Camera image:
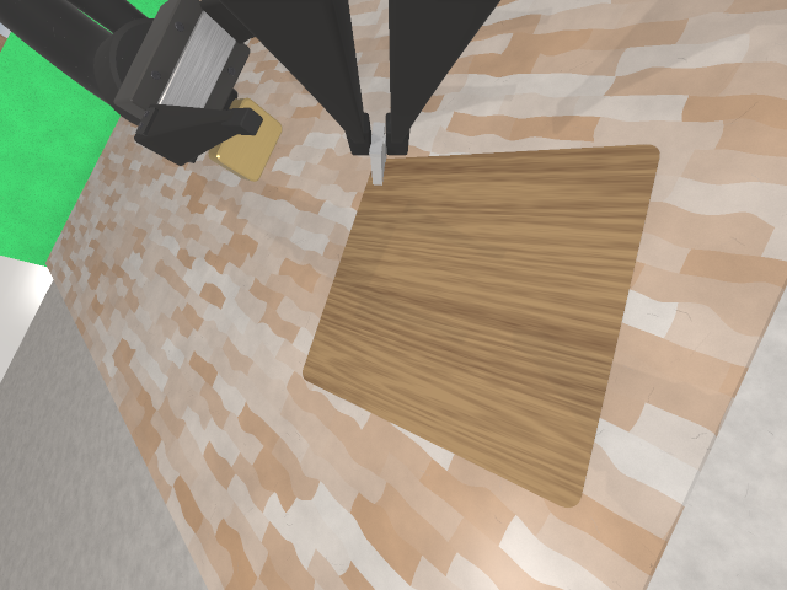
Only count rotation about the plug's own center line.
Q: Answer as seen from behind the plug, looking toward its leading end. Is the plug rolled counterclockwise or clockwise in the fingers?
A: clockwise
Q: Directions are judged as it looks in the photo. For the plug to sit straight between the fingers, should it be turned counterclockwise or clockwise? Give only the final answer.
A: counterclockwise
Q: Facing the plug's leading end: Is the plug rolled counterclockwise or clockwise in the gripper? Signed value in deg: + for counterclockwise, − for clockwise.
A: +5
